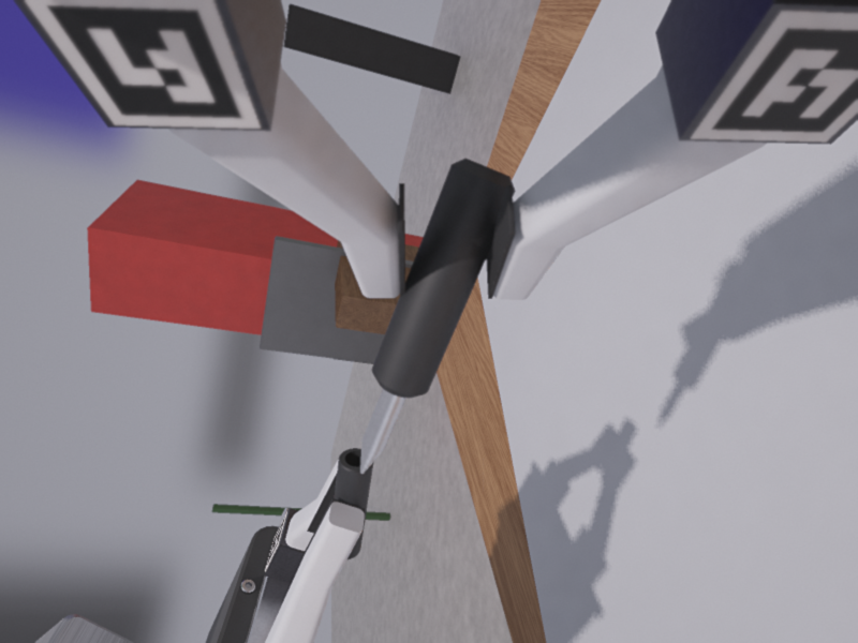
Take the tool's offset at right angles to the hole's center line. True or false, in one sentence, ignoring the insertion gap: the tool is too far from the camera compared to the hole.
False, it is not too far from the camera.

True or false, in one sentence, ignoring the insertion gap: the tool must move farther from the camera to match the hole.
True, it must move farther from the camera.

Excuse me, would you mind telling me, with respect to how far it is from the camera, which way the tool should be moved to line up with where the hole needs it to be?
Farther from the camera

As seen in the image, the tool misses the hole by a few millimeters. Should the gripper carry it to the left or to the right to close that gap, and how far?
To the left, 1.8 mm

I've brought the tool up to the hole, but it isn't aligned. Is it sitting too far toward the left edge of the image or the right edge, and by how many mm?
The right edge, 1.8 mm

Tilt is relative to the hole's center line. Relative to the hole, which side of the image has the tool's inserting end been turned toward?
Left

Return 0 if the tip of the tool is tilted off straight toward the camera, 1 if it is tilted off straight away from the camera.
0
